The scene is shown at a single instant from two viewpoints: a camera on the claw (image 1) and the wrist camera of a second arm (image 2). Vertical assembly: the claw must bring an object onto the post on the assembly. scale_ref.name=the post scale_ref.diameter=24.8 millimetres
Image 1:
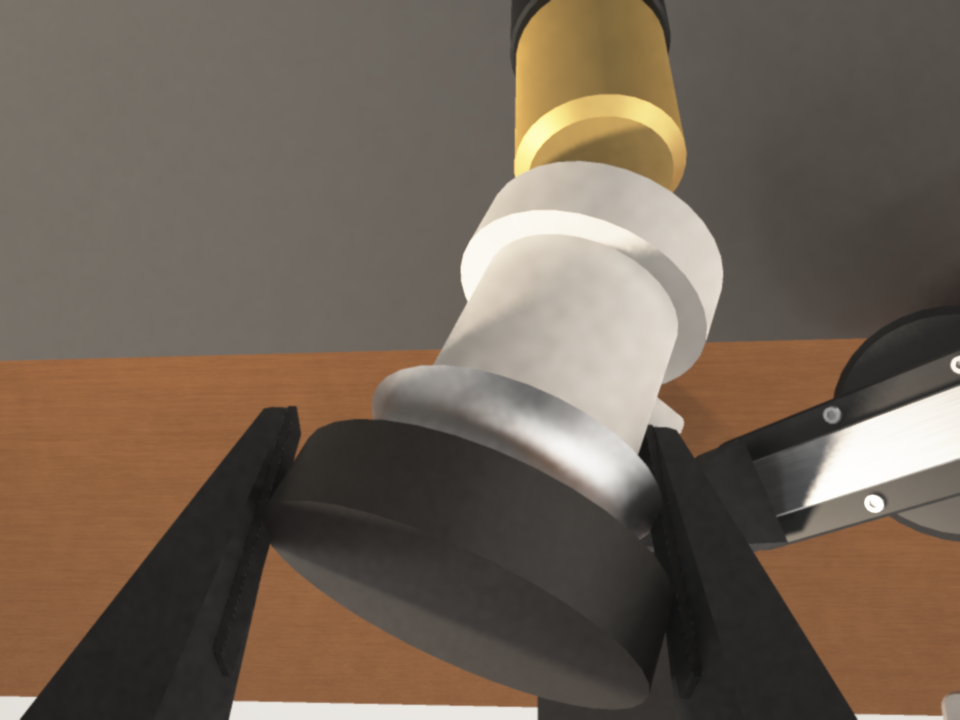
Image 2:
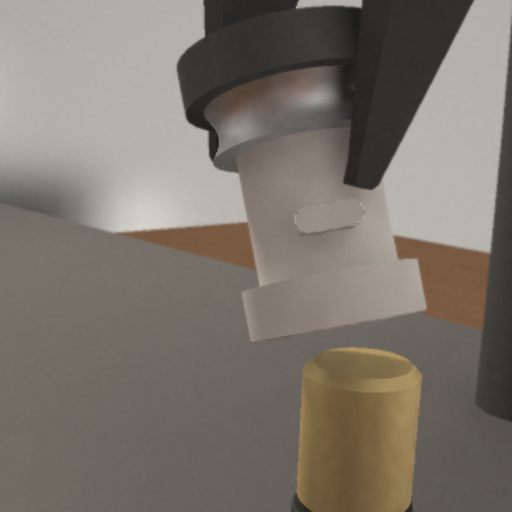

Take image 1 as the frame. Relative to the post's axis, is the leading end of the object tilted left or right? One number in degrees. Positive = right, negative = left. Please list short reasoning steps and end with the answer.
Leading end at x=599, y=260
50 mm back along its center line: x=463, y=570
If it were straight, that would be at x=625, y=602
The difference has a component of 158.5 px left
At about 9.18 px/mm, that's 158.5 / 9.18 = 17.3 mm
Its rear end leans asin(17.3 / 50) = 20° that way, so its leading end points right
Answer: 20

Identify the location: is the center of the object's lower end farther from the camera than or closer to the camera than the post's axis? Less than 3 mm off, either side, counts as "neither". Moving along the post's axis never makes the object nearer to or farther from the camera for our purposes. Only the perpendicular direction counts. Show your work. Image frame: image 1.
Image 1: leading end at x=599, y=260, post at x=600, y=177
Image 2: leading end at x=339, y=326, post at x=363, y=362
Let g be the gap along the axis, d the offset away from image 1's camera, and s the offset to the right in image 1
s ≈ -1.1 mm
In image 1 it looks 11.7 mm out along the axis: 0.65 g + 0.76 d + 0.01 s = 11.7
In image 2 it looks 6.7 mm out along the axis: 0.95 g - 0.25 d - 0.17 s = 6.7
Solving: g = 8.9 mm, d = 7.8 mm
Answer: farther

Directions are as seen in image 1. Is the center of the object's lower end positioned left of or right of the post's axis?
left
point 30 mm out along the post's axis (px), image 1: x=614, y=342
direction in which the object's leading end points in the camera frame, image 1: [0.38, -0.76, 0.53]
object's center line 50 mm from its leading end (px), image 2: x=292, y=79
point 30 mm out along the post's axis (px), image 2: x=373, y=218
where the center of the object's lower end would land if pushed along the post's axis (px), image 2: x=336, y=369
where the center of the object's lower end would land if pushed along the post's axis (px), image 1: x=595, y=217

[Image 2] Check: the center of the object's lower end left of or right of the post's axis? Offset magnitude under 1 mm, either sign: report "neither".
left

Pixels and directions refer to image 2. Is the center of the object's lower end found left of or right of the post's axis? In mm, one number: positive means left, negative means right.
5.4

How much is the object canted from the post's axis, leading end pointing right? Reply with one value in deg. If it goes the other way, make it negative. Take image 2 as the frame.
15

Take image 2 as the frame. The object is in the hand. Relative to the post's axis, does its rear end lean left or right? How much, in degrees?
left, 15°
